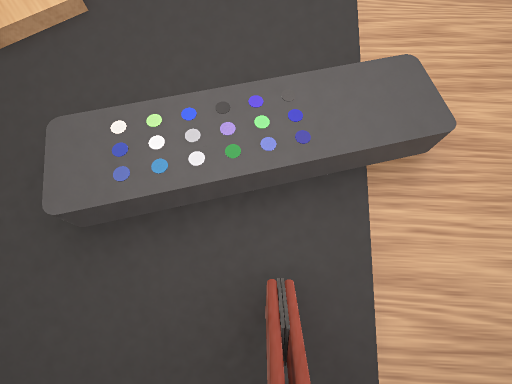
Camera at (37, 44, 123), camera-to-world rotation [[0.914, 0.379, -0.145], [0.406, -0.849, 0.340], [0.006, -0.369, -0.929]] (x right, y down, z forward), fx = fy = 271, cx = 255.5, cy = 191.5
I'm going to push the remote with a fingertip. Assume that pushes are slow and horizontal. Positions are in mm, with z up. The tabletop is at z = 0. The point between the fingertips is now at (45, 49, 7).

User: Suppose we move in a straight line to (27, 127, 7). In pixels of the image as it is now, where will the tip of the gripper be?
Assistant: (302, 130)

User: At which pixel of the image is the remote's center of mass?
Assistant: (253, 135)

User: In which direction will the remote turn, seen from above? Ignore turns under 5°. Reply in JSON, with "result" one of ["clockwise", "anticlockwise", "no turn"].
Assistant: {"result": "anticlockwise"}
